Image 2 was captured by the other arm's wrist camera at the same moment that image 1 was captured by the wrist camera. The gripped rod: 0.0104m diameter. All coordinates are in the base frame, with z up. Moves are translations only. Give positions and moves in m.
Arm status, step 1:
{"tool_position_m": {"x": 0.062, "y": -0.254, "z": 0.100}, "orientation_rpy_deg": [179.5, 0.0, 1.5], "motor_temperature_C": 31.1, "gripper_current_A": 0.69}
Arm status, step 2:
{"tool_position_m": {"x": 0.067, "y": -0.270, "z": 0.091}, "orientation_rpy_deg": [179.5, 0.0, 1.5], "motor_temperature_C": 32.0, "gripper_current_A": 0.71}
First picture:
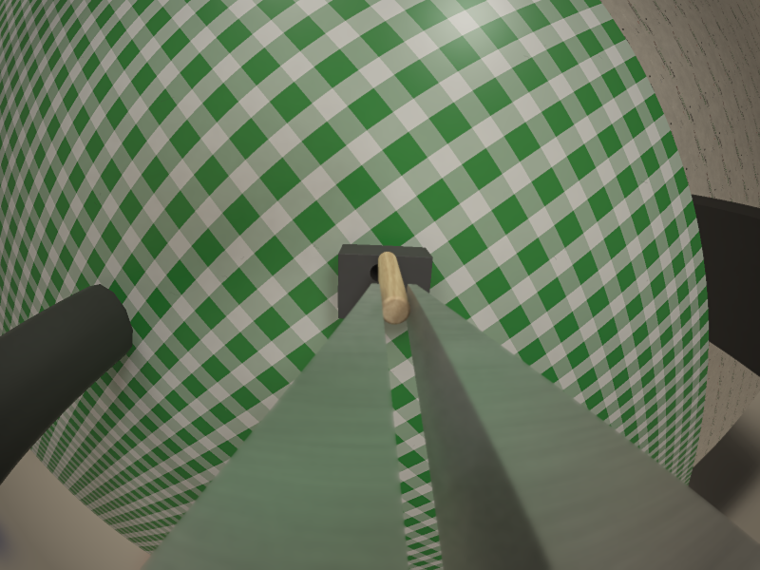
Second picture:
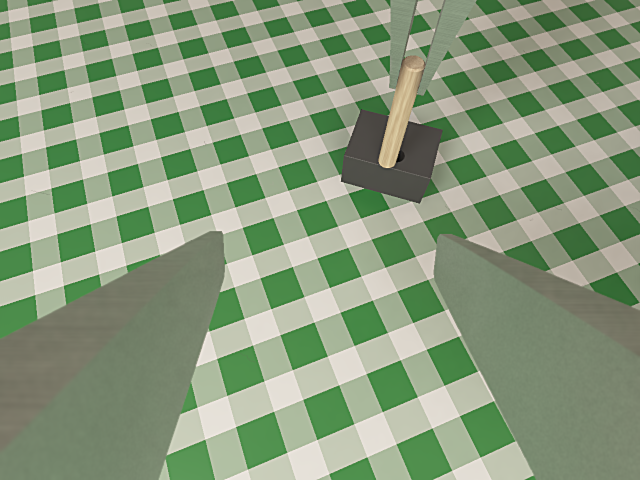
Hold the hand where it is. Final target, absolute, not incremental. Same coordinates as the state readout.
{"x": 0.067, "y": -0.270, "z": 0.091}
